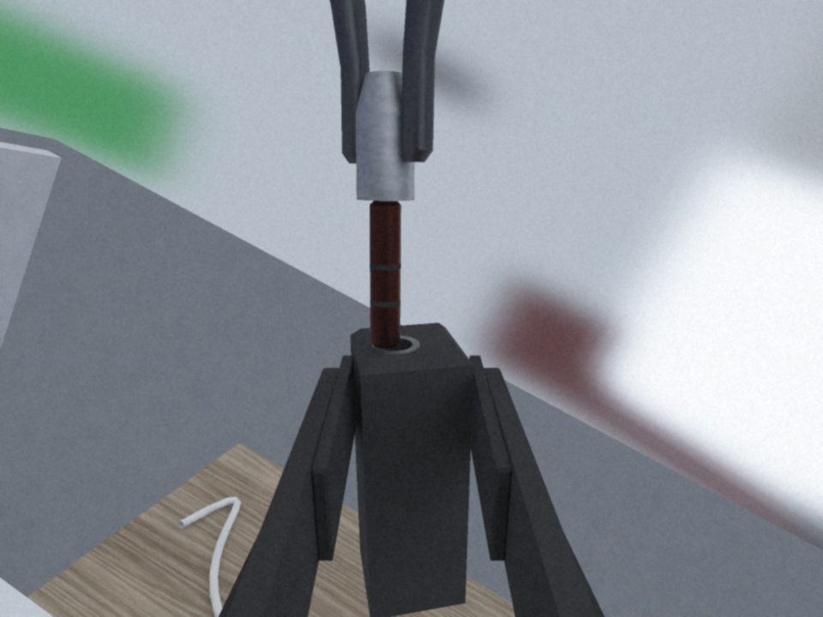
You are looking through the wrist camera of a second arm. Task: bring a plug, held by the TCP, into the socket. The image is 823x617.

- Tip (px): (385, 345)
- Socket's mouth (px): (395, 344)
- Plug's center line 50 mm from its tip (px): (385, 92)
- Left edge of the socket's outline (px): (379, 344)
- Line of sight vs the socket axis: 67°
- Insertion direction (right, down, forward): [0.01, 0.95, 0.32]
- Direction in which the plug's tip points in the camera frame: [-0.01, 0.97, 0.23]
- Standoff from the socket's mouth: 0.3 mm
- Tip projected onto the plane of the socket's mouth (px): (385, 347)
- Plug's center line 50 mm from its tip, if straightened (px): (379, 88)
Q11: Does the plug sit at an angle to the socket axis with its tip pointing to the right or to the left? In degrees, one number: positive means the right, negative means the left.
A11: -1
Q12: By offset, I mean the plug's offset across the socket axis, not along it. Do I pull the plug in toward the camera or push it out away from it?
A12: Push it out away from the camera, 1.2 mm.
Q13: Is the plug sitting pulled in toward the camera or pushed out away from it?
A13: Pulled in toward the camera, 1.2 mm.
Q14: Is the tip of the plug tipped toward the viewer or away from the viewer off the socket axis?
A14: Toward
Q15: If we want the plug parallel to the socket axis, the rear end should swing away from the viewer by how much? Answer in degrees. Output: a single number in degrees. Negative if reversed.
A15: -6
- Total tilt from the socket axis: 6°
